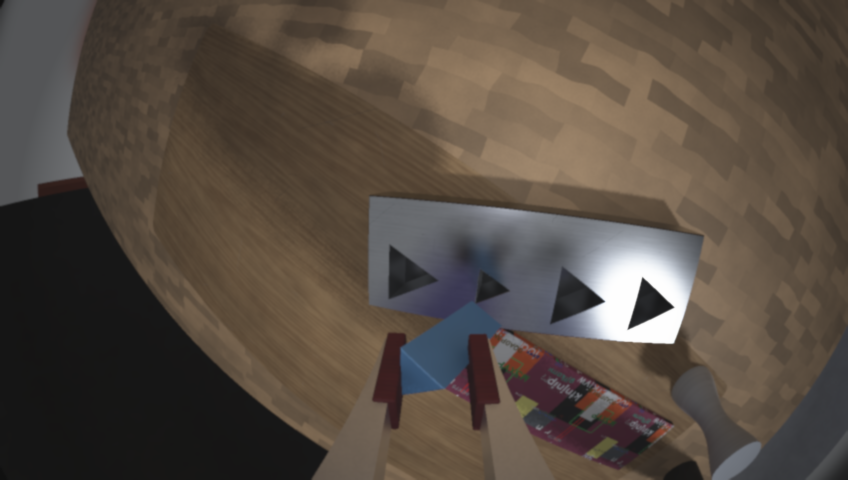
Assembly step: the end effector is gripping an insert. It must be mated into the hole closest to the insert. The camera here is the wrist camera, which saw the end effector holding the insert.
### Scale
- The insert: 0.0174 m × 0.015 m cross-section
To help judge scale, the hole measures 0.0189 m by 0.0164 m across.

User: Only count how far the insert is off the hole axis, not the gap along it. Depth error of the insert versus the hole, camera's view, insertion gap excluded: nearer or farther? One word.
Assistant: farther
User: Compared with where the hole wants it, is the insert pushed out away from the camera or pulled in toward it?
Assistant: Pushed out
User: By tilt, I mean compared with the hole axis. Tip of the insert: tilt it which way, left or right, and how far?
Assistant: 15° to the left
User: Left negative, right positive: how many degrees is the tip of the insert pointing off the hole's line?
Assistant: 15°
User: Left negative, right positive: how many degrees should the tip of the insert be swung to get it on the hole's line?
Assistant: -15°
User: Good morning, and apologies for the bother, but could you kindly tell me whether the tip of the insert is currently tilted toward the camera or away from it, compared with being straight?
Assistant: Away
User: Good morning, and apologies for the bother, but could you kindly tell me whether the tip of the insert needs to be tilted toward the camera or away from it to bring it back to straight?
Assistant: Toward
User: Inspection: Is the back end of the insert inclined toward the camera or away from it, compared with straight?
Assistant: The back end is inclined 5° toward the camera.
